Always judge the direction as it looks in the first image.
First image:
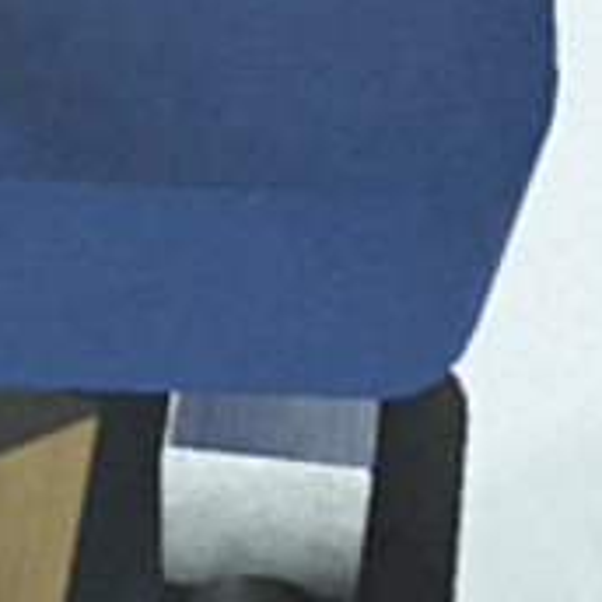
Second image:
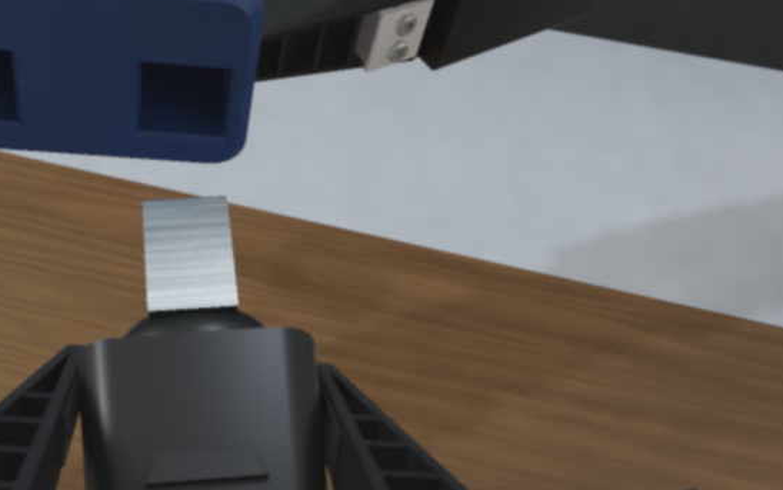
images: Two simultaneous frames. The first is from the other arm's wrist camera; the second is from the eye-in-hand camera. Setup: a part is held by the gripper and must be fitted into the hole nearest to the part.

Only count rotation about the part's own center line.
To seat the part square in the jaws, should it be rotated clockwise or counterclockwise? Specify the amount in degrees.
5 deg counterclockwise
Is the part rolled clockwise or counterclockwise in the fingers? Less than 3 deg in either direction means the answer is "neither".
Clockwise
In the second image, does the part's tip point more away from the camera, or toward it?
Away
